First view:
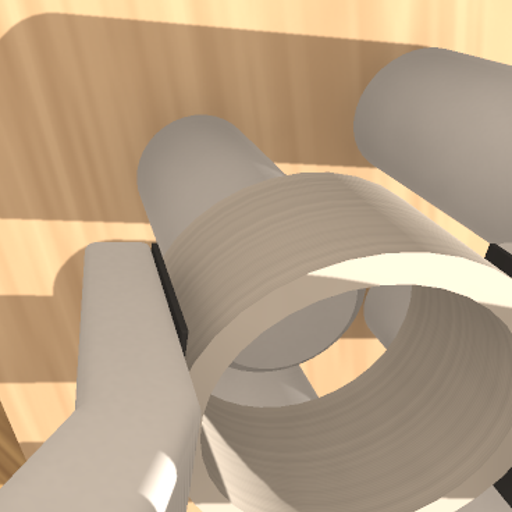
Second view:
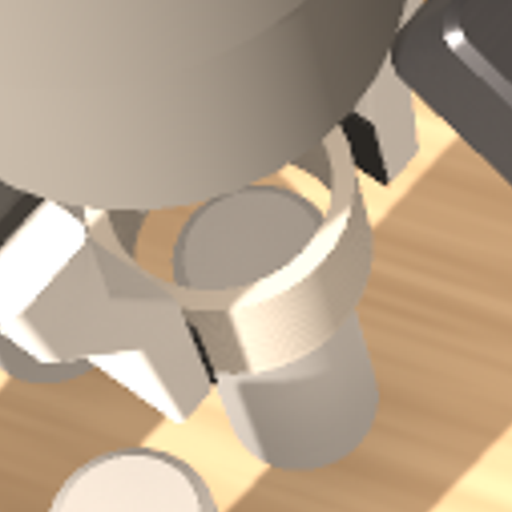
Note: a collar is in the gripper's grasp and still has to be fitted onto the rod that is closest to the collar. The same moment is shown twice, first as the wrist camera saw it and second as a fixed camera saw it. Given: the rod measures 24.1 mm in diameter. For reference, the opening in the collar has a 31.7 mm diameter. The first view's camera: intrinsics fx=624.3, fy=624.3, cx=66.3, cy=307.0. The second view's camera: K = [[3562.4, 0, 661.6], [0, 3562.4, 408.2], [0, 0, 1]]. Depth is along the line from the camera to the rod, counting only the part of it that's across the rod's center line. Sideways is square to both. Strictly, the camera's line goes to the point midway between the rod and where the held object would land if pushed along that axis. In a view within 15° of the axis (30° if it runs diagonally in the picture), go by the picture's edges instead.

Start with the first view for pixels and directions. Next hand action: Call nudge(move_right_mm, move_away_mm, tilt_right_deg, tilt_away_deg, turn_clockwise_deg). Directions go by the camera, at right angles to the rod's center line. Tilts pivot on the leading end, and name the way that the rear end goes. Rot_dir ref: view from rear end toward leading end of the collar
nudge(-0.4, -1.3, 0, 0, 0)
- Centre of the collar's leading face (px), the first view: (287, 312)
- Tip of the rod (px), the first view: (279, 305)
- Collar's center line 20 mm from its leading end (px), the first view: (350, 411)
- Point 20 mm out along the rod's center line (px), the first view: (341, 402)
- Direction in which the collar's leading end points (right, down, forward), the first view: [-0.02, -0.50, 0.86]
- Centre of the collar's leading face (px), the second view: (242, 254)
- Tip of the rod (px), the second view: (252, 253)
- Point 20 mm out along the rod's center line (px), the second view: (231, 191)
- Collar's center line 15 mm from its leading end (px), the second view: (226, 208)
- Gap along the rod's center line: 0.3 mm
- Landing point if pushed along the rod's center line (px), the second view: (243, 255)
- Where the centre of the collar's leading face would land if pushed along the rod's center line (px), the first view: (286, 311)
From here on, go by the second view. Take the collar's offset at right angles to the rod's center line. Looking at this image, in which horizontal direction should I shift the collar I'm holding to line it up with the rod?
To the right.
